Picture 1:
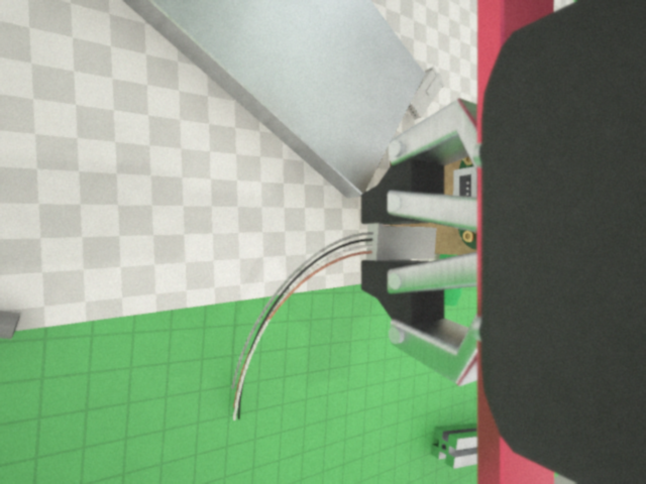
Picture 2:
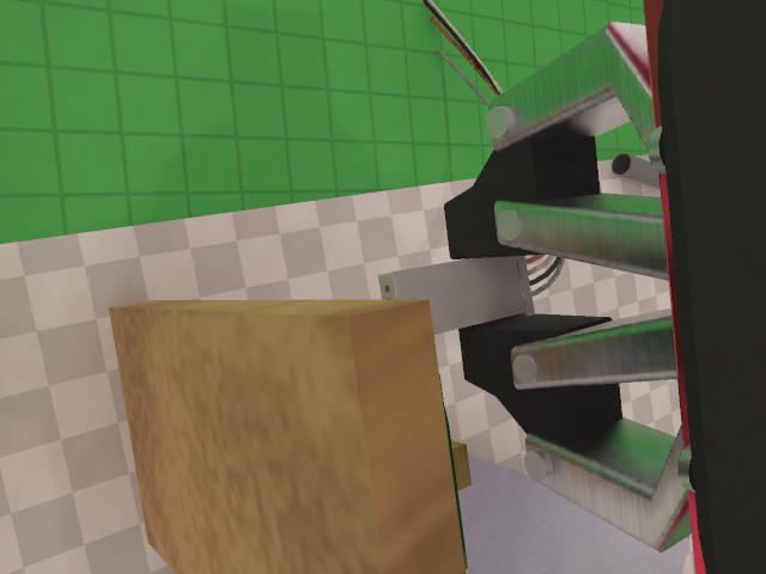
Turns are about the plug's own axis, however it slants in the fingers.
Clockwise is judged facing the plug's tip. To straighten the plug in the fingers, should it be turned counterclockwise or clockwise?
Clockwise
